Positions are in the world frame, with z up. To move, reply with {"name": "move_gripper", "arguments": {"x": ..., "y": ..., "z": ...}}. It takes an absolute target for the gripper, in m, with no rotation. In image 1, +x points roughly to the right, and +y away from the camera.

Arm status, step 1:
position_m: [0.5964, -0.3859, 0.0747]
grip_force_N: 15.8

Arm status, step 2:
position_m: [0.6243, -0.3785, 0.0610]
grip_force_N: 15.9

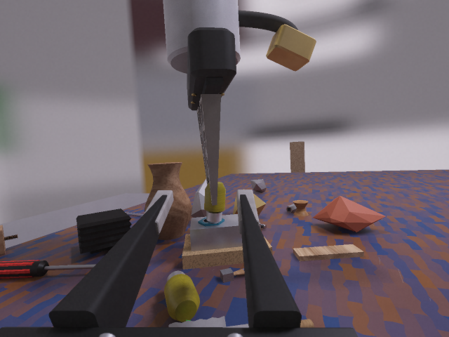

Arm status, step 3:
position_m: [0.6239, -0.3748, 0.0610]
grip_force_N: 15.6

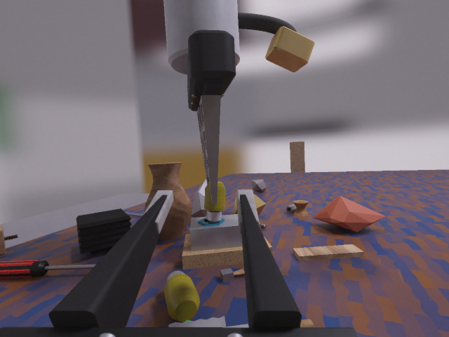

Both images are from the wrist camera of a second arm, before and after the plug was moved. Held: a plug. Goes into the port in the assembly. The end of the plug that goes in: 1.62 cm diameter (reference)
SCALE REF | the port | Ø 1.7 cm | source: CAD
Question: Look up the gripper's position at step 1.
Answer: [0.5964, -0.3859, 0.0747]
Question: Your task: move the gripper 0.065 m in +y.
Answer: {"name": "move_gripper", "arguments": {"x": 0.6239, "y": -0.3098, "z": 0.0610}}
